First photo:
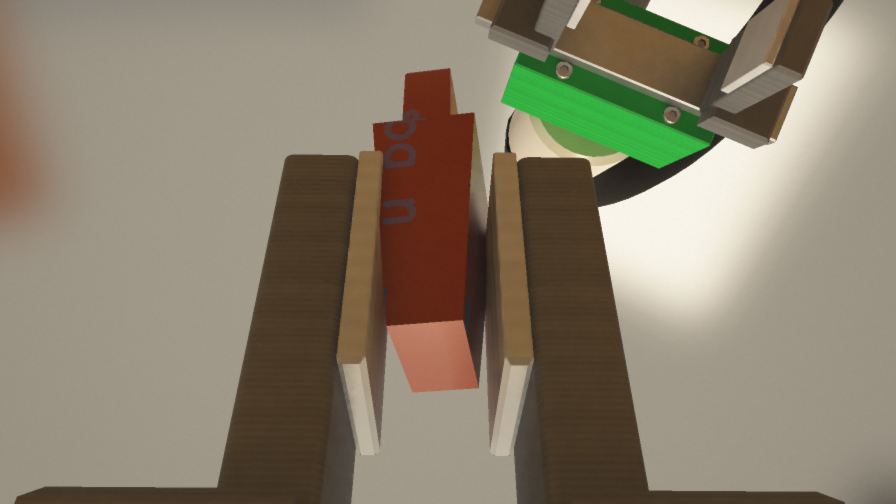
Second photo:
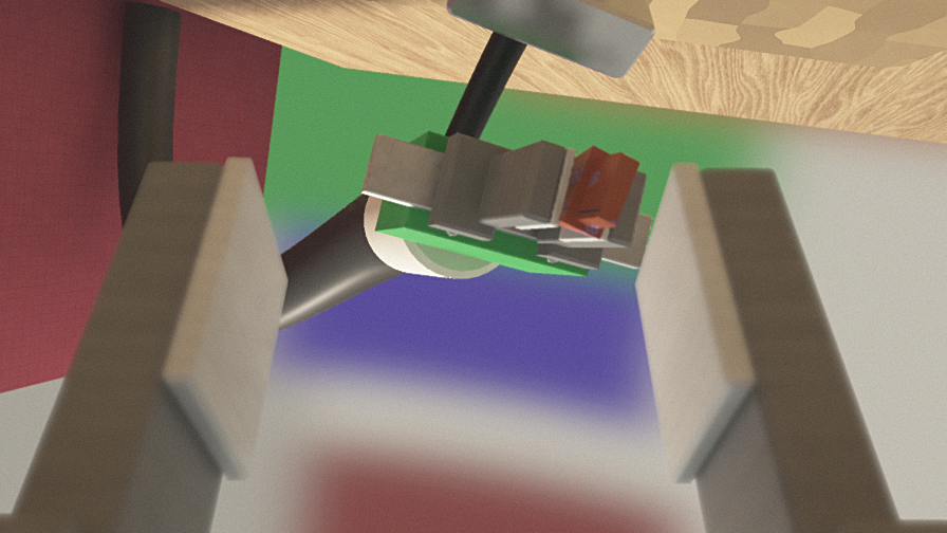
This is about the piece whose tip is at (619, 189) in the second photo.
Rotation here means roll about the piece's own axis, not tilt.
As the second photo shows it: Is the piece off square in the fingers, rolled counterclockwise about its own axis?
no
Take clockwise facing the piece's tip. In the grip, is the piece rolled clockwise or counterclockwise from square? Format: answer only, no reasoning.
clockwise
